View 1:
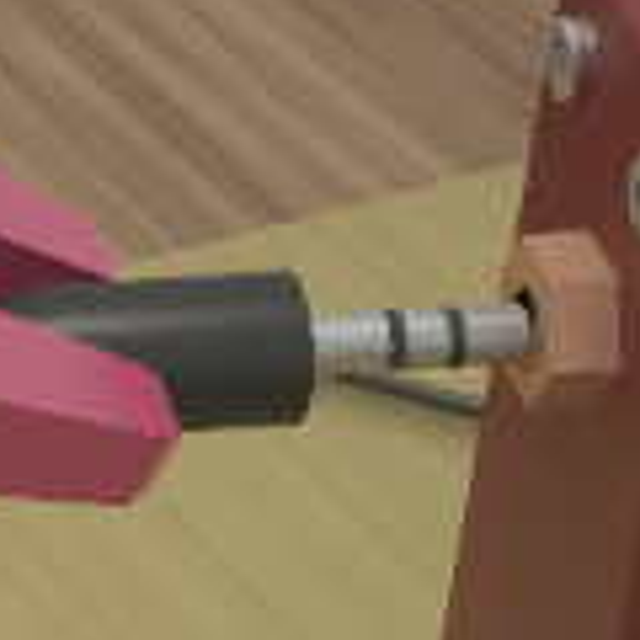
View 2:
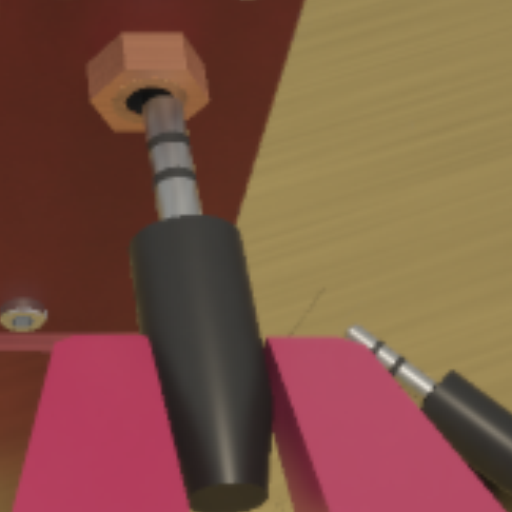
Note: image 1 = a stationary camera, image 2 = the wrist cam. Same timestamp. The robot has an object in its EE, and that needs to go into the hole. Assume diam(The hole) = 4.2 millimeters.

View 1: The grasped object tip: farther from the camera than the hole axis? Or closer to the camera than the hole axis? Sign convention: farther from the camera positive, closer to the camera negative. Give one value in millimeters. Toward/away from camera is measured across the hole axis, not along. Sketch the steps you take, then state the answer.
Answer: View 1: leading end at (527, 332), hole at (525, 322)
View 2: leading end at (161, 103), hole at (149, 101)
Let g be the gap along the axis, d the offset away from view 1's camera, and s the offset downward in view 1
s ≈ 0.6 mm
In view 1 it looks -0.1 mm out along the axis: 0.95 g + 0.33 d = -0.1
In view 2 it looks 1.0 mm across the axis (right is positive): -0.91 d + 0.4 s = 1.0
Solving: g = 0.2 mm, d = -0.8 mm
Final answer: -0.8
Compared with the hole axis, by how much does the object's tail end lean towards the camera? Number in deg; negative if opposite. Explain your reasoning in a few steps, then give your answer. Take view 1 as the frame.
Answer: Leading end at (527, 332)
20 mm back along its center line: (188, 354)
If it were straight, that would be at (186, 346)
The difference has a component of 1.8 px closer to the camera
At about 4.37 px/mm, that's 1.8 / 4.37 = 0.4 mm
Its tail end leans asin(0.4 / 20) = 1° that way, so its leading end points farther from the camera
Final answer: 1
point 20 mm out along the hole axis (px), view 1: (185, 336)
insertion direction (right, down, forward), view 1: [1.00, -0.04, 0.05]
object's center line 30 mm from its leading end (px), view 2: (216, 435)
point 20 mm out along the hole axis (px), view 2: (175, 309)
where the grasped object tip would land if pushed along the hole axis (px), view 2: (161, 101)
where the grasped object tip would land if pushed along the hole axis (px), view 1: (530, 332)
